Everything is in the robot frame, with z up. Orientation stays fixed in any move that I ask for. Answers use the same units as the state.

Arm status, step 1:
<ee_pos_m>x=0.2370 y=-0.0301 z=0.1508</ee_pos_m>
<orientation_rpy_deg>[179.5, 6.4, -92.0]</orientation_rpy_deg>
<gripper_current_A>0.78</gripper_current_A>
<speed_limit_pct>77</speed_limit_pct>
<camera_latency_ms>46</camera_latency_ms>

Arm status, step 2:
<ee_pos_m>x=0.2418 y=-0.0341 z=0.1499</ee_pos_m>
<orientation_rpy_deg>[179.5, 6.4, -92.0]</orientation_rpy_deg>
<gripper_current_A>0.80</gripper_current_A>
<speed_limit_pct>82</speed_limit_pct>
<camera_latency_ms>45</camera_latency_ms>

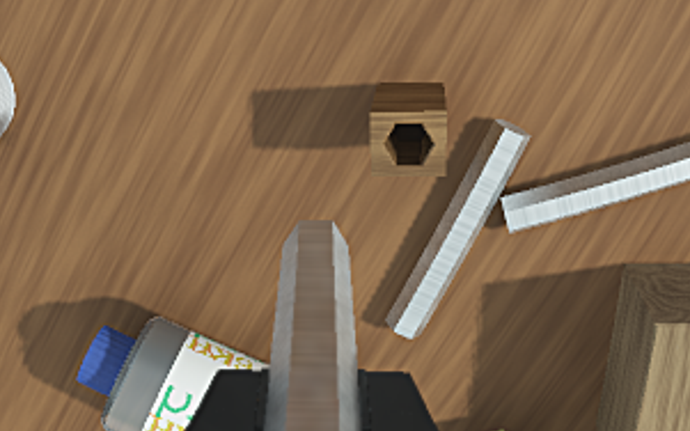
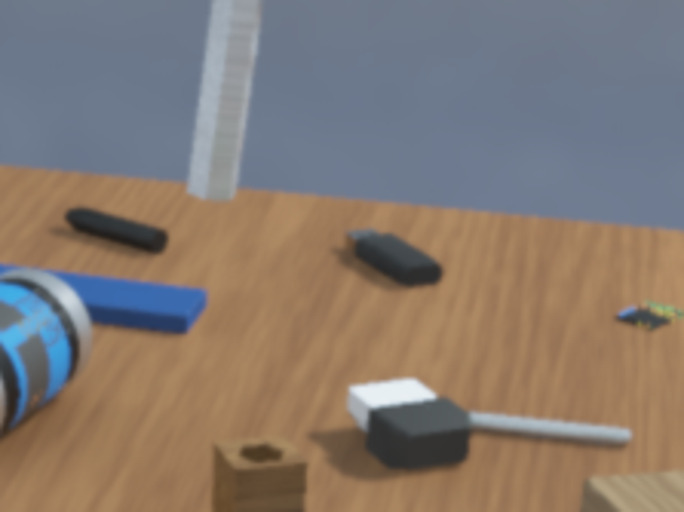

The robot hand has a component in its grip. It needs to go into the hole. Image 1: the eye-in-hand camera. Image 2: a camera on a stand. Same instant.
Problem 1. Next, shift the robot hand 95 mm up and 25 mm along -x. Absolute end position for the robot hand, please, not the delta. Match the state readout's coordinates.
x=0.2168 y=-0.0341 z=0.2449
